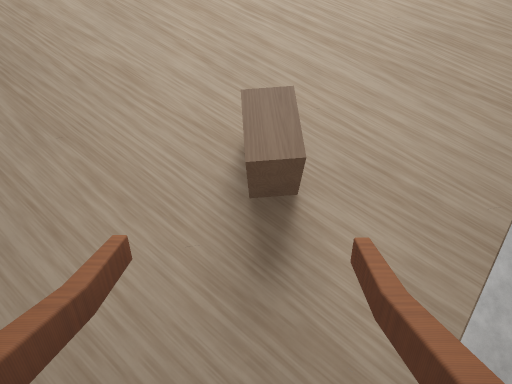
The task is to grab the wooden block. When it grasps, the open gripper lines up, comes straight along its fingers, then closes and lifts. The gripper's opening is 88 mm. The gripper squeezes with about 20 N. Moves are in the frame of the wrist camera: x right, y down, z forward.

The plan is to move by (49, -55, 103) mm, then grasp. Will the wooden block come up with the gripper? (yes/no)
no

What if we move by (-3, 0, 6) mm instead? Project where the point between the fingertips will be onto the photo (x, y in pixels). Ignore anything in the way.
(233, 246)

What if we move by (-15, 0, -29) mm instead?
(183, 268)

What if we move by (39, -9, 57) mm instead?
(310, 215)

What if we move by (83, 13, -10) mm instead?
(467, 289)

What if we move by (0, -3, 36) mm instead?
(243, 229)

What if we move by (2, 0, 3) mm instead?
(244, 247)

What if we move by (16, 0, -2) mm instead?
(279, 250)
